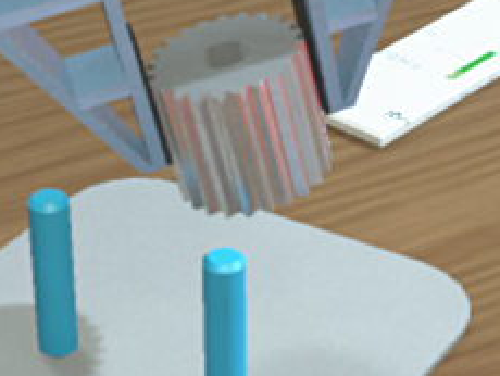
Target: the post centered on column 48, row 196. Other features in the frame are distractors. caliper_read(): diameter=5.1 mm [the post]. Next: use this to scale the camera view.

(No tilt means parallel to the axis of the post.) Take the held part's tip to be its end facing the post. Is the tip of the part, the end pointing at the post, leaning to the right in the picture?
Yes

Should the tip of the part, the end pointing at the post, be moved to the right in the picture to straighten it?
No

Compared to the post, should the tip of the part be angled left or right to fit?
Left.

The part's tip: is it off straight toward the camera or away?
Away, by 2°.

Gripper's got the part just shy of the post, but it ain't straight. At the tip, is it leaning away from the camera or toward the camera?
Away

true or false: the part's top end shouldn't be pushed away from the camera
false

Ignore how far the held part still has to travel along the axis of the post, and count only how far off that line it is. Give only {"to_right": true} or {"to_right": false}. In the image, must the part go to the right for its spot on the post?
{"to_right": false}

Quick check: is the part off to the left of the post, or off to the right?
It's off to the right.
